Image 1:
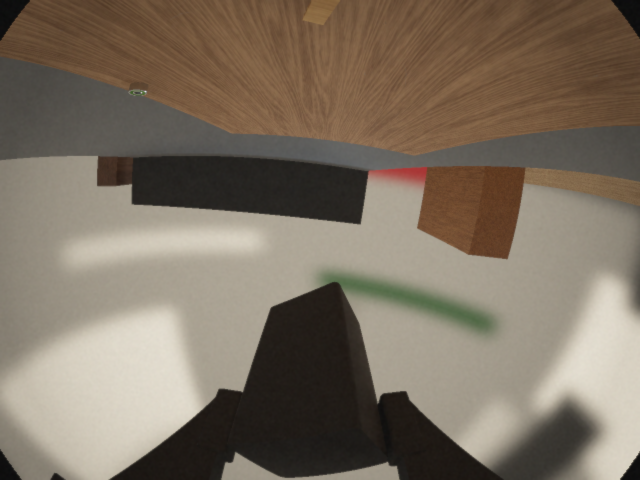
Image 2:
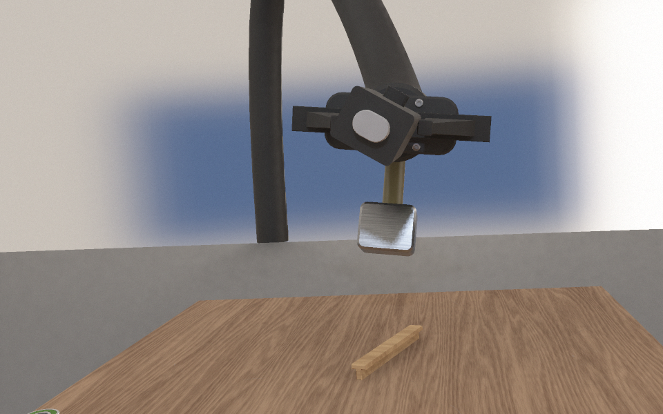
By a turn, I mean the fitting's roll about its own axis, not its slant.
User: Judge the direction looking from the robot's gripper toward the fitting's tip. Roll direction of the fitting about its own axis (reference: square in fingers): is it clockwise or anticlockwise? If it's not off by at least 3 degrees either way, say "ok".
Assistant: Anticlockwise
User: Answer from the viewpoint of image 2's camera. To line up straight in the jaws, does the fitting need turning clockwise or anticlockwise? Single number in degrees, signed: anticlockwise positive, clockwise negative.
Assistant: 25
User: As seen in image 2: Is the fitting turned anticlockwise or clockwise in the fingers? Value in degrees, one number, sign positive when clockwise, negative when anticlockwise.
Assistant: 25
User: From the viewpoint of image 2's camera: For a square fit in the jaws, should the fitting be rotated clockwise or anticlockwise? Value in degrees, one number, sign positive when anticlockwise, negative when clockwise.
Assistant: 25
